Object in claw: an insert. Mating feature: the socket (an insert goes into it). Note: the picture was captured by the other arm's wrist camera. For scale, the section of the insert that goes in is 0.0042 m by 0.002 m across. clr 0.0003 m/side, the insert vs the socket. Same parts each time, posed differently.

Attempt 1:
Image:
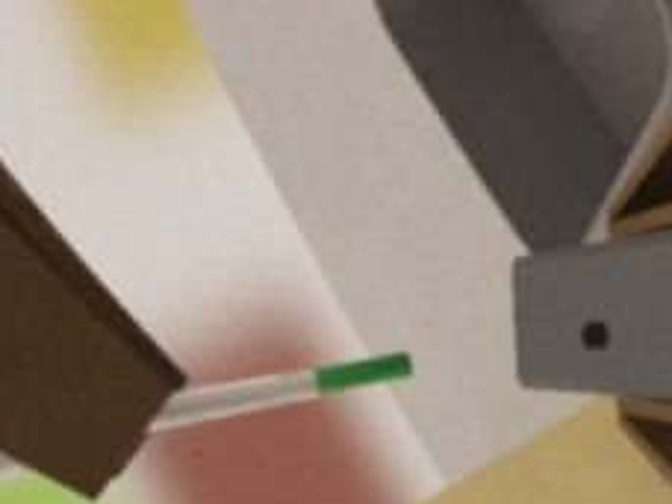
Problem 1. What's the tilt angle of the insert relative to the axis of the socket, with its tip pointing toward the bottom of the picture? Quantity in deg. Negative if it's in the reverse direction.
-7
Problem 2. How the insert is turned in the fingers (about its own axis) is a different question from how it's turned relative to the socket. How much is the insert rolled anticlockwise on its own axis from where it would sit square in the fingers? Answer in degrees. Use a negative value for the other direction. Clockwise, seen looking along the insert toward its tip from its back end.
0
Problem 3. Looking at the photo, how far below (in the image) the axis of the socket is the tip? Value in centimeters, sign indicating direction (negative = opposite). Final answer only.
+0.14
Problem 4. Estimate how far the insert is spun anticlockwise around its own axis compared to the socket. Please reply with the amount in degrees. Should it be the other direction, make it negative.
0

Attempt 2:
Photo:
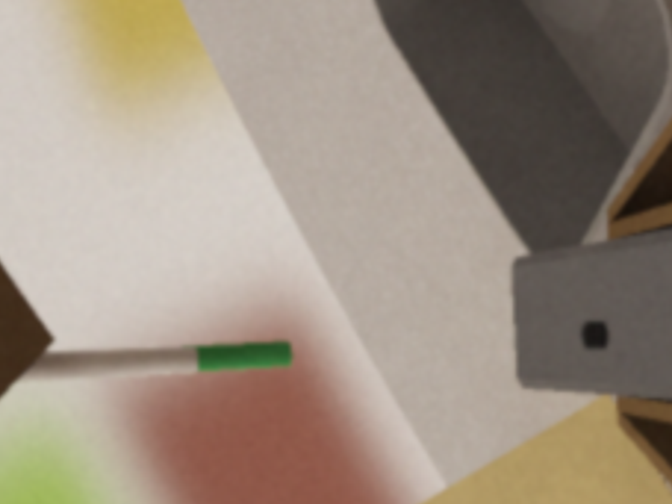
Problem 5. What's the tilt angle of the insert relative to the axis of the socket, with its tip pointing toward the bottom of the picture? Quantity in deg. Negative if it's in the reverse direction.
0
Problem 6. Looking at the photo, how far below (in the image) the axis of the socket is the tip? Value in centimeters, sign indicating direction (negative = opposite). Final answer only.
0.00
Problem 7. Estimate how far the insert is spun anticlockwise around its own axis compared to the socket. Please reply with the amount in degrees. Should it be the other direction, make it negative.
0

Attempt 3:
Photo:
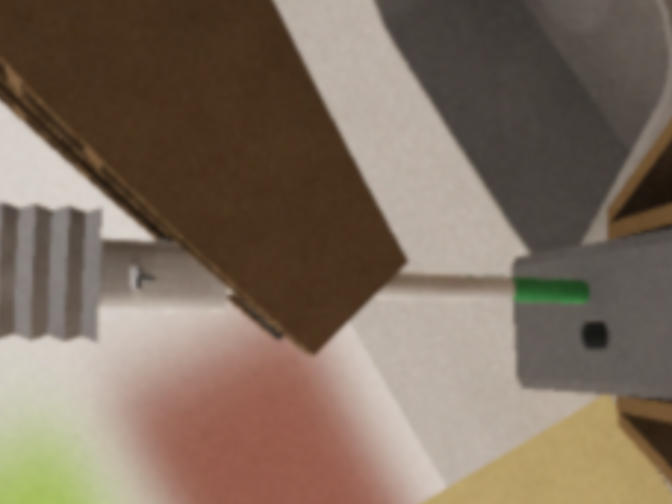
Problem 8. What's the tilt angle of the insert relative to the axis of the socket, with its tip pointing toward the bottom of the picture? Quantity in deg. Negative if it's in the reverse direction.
+4
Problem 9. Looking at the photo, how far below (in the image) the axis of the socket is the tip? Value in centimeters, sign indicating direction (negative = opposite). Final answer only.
-0.40

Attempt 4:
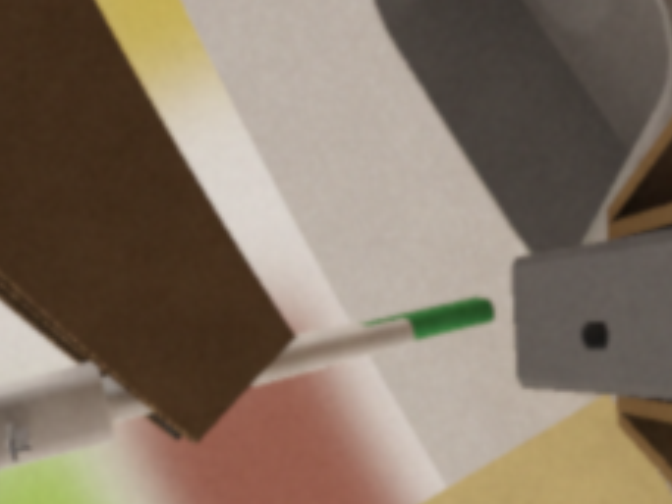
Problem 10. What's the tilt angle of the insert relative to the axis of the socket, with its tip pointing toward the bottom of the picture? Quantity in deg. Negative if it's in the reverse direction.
-10
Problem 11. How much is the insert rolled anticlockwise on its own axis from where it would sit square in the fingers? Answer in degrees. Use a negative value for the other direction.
-10
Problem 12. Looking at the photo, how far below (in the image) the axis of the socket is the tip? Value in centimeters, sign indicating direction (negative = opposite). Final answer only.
-0.28
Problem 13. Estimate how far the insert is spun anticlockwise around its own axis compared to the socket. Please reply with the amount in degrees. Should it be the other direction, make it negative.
-7

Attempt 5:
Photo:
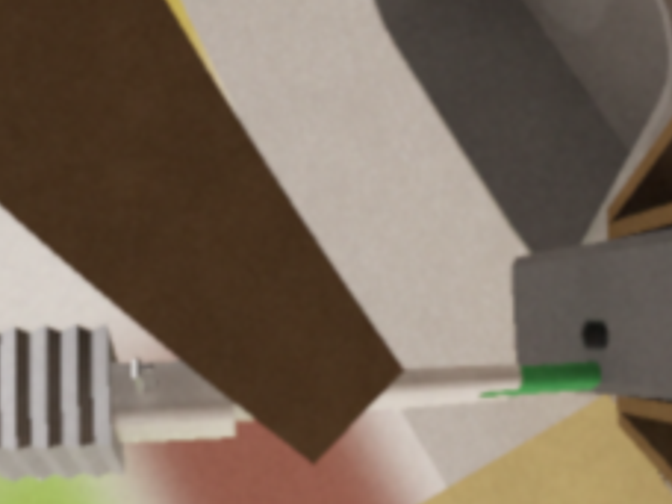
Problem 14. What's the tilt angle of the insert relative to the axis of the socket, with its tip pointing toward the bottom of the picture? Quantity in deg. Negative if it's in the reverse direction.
+1
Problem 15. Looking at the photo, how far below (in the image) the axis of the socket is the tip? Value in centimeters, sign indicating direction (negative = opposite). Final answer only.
+0.36
